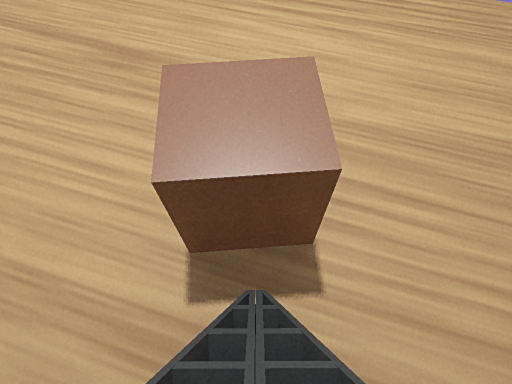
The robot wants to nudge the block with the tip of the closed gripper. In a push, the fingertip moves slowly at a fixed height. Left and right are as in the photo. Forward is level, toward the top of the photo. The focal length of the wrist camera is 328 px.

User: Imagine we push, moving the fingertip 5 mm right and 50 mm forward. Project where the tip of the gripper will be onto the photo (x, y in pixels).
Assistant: (267, 180)

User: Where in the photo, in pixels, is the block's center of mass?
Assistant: (245, 164)

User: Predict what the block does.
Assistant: It slides, and turns counterclockwise by about 20° (seen from above).

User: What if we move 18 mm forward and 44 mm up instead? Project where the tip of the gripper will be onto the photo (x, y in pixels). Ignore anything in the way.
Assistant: (254, 199)

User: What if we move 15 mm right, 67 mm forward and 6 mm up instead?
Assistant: (291, 140)
